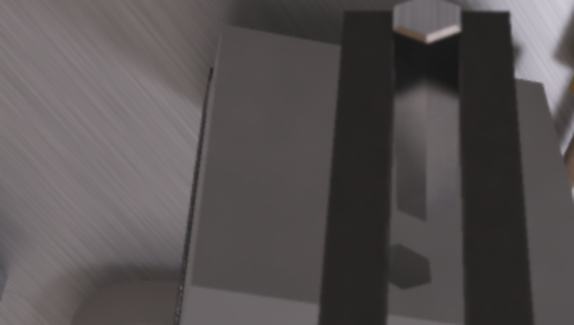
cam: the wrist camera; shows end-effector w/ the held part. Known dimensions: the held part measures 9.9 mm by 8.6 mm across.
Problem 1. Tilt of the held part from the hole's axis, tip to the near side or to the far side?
far side
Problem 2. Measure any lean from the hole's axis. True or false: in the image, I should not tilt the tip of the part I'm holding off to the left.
False
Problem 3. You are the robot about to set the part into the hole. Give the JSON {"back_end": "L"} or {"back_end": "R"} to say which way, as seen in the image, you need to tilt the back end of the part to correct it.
{"back_end": "R"}
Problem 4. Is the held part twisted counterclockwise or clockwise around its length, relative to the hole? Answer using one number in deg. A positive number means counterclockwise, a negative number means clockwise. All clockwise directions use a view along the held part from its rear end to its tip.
-3
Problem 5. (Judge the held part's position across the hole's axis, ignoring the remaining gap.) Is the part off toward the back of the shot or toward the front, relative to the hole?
Toward the back
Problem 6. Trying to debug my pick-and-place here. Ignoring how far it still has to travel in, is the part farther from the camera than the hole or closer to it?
Farther
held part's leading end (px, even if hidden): (426, 200)
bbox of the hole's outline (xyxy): [371, 244, 431, 289]
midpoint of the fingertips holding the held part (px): (426, 42)
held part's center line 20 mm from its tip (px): (426, 97)
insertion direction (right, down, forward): [-0.24, 0.81, 0.53]
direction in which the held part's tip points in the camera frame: [0.02, 0.75, 0.66]
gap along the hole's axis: 10.5 mm
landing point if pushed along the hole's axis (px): (408, 253)
